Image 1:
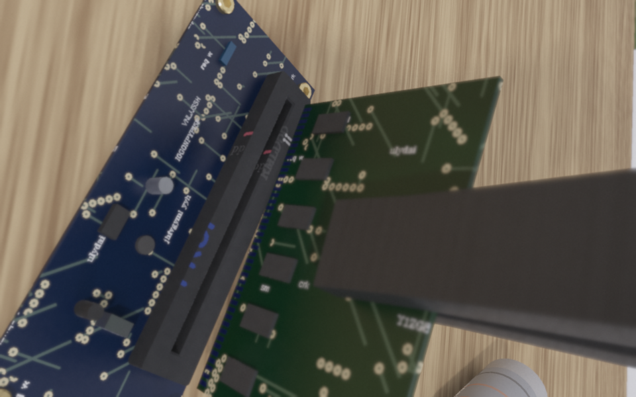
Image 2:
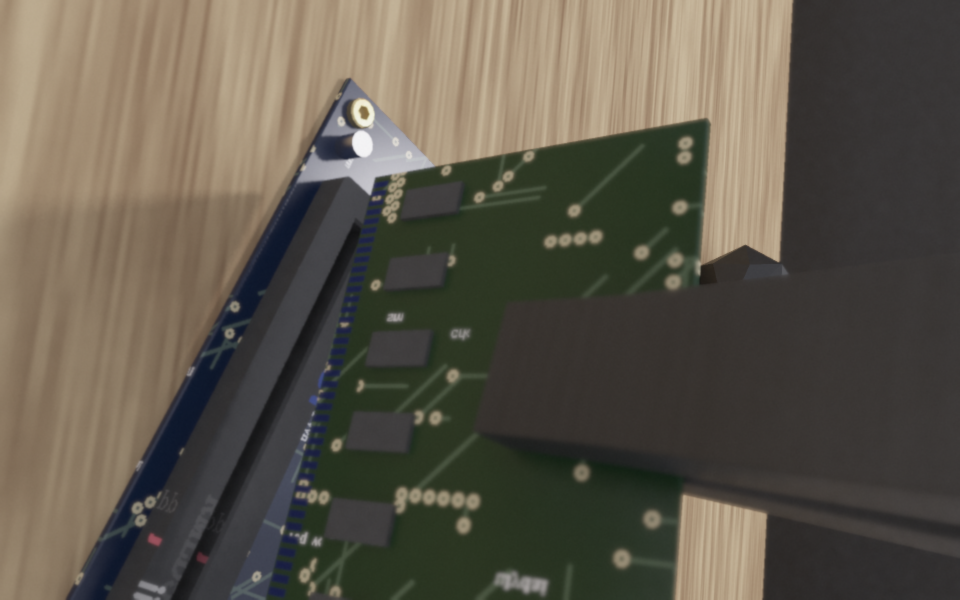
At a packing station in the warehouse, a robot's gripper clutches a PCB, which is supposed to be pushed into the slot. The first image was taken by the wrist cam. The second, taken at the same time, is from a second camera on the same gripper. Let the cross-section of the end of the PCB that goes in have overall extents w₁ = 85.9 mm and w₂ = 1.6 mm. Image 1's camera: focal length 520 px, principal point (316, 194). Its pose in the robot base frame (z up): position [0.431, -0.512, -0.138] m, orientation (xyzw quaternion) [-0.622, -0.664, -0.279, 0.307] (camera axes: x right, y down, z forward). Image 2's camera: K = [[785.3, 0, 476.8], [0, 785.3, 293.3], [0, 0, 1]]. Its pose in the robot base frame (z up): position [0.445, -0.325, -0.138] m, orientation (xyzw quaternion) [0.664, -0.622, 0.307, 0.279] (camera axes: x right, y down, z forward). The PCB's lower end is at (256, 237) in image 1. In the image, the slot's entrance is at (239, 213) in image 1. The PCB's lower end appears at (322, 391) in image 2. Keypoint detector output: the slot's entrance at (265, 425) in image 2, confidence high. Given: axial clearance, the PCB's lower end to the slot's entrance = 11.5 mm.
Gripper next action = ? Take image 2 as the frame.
Tilt the PCB's rear end 5° toward the bottom of the picture and 8° to the near side, pivoting on its leading end. Roll it 8° clockwise, as seen from its rear end. Shift the PCB 7.3 mm toward the bottom of the picture and 2.2 mm to the near side. Then guide it straight in.
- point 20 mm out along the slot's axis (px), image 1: (286, 214)
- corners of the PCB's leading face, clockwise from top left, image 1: (302, 110), (306, 113), (204, 381), (199, 380)
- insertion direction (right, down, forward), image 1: [-0.75, 0.01, 0.66]
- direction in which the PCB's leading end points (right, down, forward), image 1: [-0.65, -0.04, 0.76]
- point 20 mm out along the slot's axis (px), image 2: (336, 437)
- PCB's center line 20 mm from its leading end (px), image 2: (413, 392)
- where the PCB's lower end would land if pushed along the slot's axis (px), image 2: (283, 386)
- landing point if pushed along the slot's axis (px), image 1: (230, 235)
